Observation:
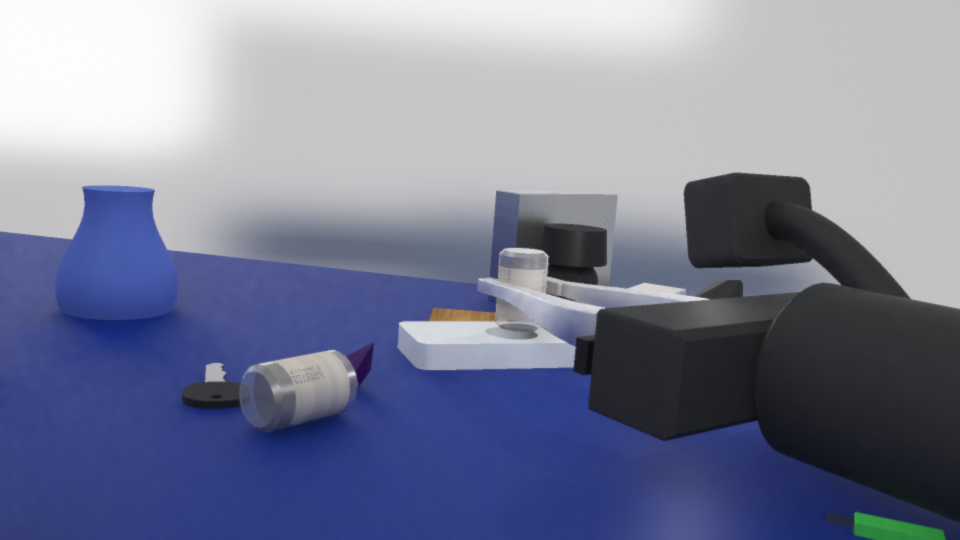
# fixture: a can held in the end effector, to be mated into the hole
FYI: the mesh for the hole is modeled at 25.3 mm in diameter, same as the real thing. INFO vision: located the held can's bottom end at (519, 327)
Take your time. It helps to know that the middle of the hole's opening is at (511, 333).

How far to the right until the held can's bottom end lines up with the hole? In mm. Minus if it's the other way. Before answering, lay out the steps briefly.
Leading end at (519, 327), hole at (511, 333)
Gap along the axis ≈ 2.8 mm
Pushed straight in, it lands at (518, 333)
Its miss has a component of 7.0 px to the right
Scale that way ≈ 2.1 px/mm
Offset = 7.0 / 2.1 = 3.3 mm
Answer: -3.3

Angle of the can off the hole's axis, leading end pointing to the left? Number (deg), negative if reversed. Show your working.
Leading end at (519, 327)
30 mm back along its center line: (523, 265)
If it were straight, that would be at (524, 265)
The difference has a component of 0.9 px to the left
At about 2.12 px/mm, that's 0.9 / 2.12 = 0.4 mm
Its top leans asin(0.4 / 30) = 1° that way, so its leading end points to the right
Answer: -1

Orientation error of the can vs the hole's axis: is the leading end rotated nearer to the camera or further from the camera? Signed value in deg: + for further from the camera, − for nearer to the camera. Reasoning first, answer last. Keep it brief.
If it were straight, the can would be seen about 78° from end-on
It's seen about 78° from end-on
Its top leans 78 - 78 = 0°
Answer: 0

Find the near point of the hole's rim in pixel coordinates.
(511, 339)

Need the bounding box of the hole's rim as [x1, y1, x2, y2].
[485, 327, 538, 339]

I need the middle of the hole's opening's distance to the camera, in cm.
42.3 cm

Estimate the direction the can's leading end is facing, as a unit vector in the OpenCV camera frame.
[-0.06, 0.99, 0.14]

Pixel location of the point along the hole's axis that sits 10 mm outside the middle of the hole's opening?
(513, 312)
